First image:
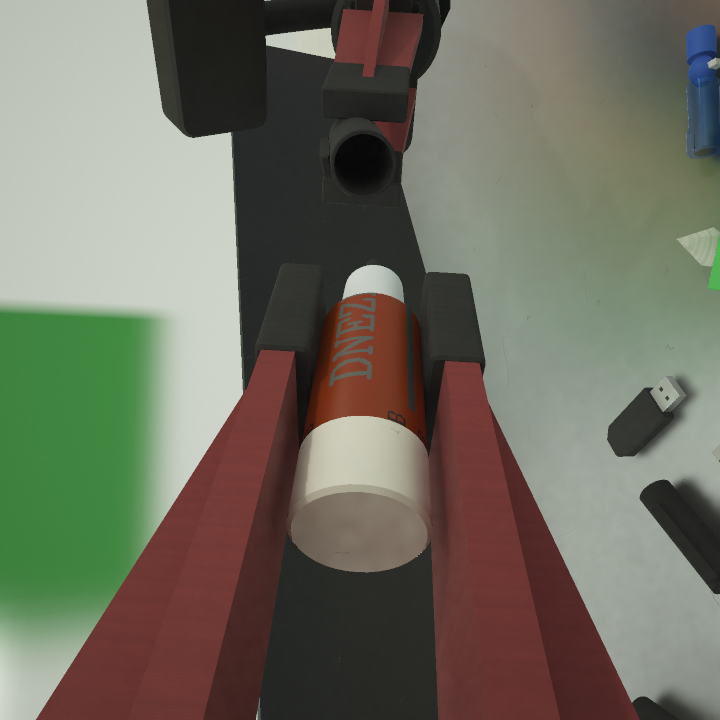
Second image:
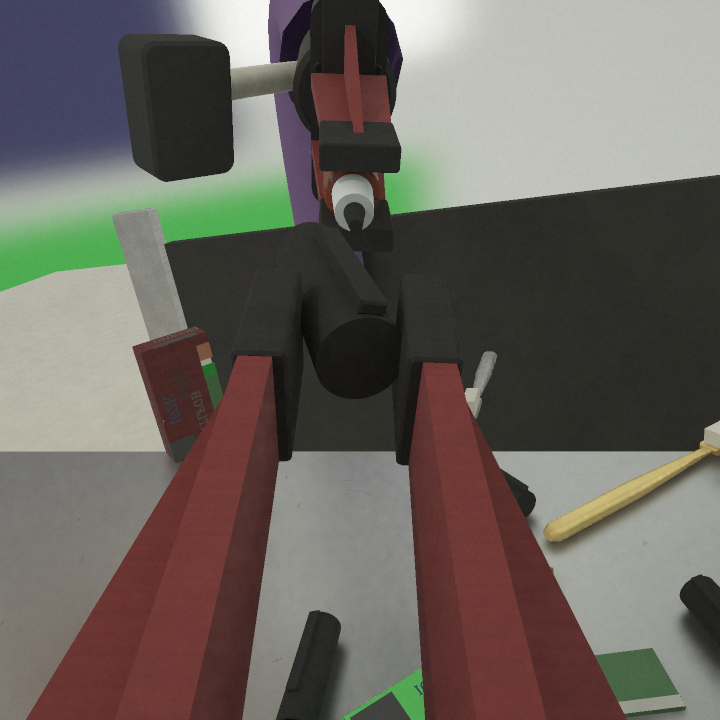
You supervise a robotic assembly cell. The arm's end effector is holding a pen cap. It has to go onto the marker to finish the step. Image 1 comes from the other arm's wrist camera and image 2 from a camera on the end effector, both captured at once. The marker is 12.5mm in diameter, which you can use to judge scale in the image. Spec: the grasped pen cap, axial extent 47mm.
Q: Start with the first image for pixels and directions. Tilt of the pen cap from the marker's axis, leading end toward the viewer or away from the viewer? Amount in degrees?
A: 11.8 degrees toward
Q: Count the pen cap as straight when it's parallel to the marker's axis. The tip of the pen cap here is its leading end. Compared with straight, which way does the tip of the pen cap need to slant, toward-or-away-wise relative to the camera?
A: Away from the camera
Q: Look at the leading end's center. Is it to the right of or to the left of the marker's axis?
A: left
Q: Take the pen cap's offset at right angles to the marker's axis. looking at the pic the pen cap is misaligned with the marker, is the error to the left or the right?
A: to the left
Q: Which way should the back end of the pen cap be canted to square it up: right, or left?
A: It should be canted right.
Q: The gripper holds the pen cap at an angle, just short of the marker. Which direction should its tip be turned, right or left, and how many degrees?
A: Left, 5.2 degrees
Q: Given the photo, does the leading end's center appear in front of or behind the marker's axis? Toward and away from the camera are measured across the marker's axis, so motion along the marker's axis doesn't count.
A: in front
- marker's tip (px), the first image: (375, 266)
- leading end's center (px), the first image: (363, 165)
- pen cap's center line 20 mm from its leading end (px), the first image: (359, 152)
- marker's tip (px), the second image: (355, 226)
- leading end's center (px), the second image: (309, 253)
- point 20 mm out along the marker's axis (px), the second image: (359, 261)
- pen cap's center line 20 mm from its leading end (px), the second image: (327, 290)
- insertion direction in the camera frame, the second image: [-0.06, -0.60, 0.80]
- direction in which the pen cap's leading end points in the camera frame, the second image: [-0.26, -0.51, 0.82]
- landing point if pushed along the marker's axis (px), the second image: (311, 211)
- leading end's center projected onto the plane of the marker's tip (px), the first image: (357, 211)
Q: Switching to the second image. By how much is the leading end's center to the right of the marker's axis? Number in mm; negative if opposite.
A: -12
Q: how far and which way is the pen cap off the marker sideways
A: 12 mm left
